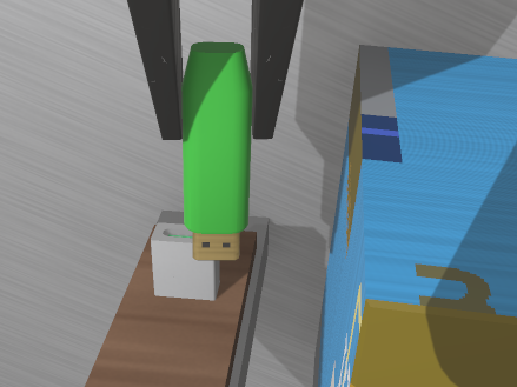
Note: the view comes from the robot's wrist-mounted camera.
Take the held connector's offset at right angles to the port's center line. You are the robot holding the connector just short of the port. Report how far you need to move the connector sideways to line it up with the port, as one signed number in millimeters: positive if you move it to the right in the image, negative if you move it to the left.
-5.5 mm
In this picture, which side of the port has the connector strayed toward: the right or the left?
It has strayed toward the right.
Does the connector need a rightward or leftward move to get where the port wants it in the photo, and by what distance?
Leftward, 5.5 mm
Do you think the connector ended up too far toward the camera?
Yes
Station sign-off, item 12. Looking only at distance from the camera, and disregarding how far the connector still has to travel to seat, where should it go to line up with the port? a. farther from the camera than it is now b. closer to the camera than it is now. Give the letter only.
a
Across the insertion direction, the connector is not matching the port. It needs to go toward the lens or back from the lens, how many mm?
Back from the lens, 10.3 mm.
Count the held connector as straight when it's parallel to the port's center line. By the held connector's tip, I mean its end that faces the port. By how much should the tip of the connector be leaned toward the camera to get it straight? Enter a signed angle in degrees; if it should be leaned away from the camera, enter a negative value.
-2°
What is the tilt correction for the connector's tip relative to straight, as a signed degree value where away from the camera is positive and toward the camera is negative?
+2°
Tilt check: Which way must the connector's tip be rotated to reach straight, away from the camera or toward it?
The tip must be rotated 2° away from the camera.
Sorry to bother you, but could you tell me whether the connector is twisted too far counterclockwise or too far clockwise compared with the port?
Counterclockwise
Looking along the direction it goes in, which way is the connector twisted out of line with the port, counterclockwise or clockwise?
It's twisted 9° counterclockwise out of line.
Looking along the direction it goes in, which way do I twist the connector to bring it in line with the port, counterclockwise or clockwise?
Twist it 9° clockwise.
